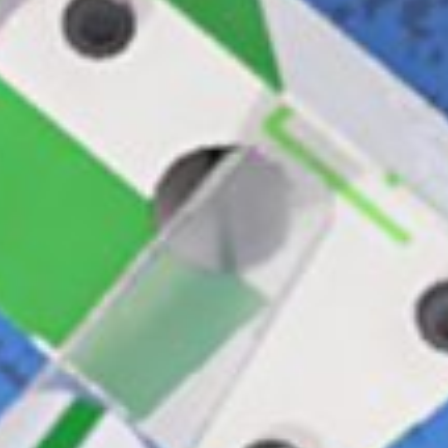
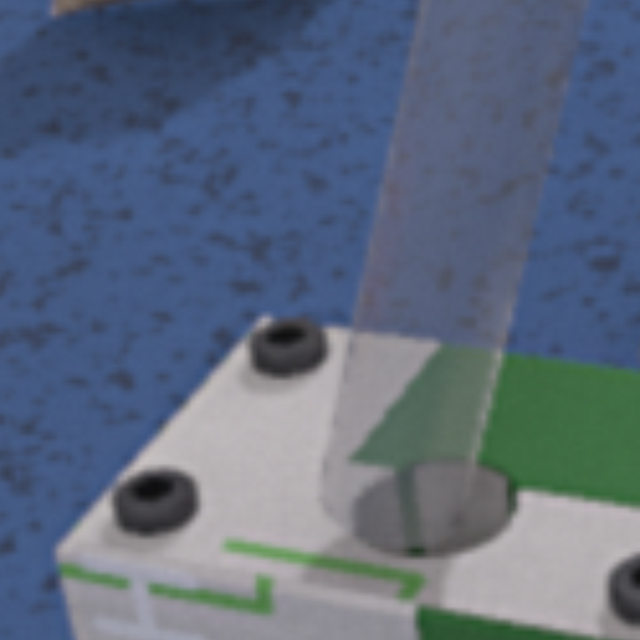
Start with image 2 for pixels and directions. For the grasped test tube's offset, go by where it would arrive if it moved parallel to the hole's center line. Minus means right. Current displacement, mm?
3.4 mm
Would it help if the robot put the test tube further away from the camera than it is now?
Yes
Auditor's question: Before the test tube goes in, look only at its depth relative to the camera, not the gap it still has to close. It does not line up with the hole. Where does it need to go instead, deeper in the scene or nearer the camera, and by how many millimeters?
Deeper in the scene, 2.9 mm
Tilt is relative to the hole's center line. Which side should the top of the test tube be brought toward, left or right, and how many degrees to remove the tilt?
Left, 18°
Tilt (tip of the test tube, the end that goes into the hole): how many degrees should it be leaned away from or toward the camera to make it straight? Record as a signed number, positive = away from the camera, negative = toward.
3°
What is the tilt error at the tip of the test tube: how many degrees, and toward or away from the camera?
3° toward the camera
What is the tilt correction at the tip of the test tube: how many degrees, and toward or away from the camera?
3° away from the camera
